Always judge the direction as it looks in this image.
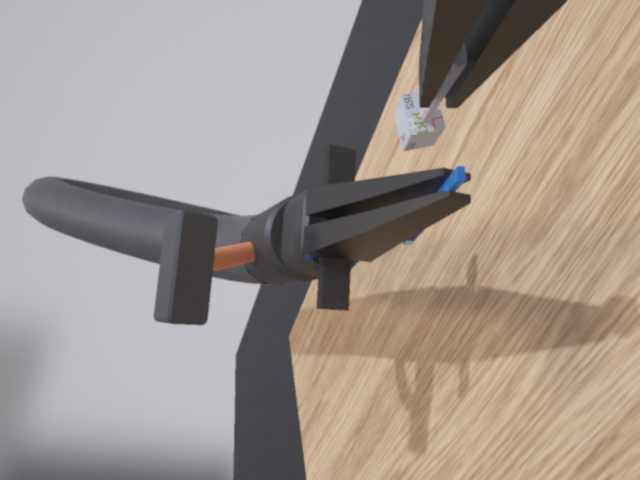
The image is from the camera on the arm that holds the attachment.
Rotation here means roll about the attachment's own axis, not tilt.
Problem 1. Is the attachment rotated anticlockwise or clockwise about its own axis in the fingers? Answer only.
Anticlockwise

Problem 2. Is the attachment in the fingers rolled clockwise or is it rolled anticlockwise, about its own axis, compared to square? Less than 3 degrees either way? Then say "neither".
Anticlockwise
